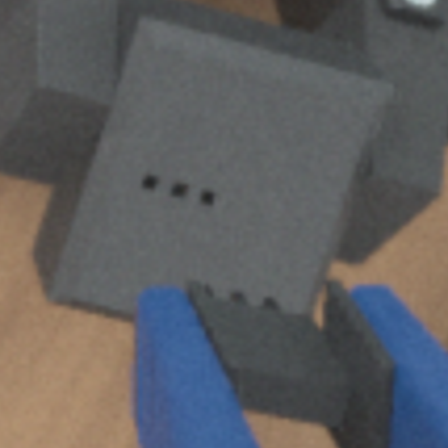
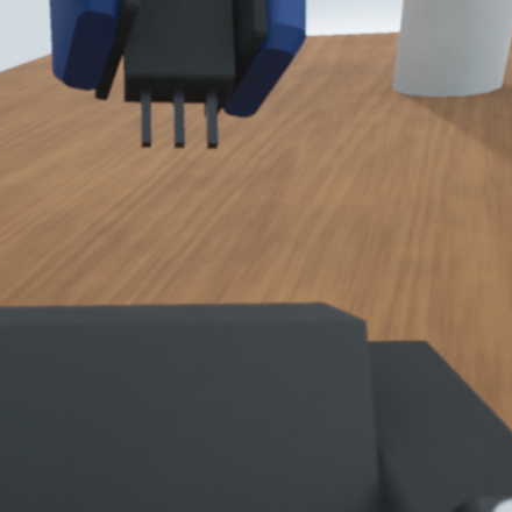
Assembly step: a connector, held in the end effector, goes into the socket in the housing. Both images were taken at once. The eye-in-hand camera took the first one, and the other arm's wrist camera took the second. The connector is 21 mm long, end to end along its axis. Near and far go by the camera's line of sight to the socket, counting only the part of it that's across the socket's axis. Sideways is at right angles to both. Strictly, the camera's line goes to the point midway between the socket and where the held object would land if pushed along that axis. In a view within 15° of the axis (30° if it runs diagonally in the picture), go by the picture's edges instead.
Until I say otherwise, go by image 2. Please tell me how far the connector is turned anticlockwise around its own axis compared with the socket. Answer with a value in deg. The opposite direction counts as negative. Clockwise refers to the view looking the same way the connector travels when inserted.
3
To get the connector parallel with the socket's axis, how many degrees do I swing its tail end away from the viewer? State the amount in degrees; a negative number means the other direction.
0
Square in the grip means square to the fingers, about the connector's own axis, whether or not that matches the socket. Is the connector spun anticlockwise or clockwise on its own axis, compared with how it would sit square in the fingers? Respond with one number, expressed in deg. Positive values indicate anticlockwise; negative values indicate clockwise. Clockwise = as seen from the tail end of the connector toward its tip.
-13
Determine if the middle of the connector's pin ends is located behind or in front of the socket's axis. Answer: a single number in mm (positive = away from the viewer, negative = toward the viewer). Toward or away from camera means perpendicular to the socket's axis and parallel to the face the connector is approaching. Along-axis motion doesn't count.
1.0
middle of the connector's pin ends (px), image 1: [235, 296]
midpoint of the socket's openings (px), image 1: [179, 191]
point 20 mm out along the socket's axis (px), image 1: [220, 266]
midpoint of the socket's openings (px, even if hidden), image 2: [197, 363]
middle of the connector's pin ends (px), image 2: [179, 145]
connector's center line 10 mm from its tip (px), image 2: [177, 61]
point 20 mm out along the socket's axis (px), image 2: [191, 174]
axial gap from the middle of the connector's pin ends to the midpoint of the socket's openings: 24.0 mm
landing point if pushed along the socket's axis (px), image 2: [185, 366]
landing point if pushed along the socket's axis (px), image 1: [185, 202]
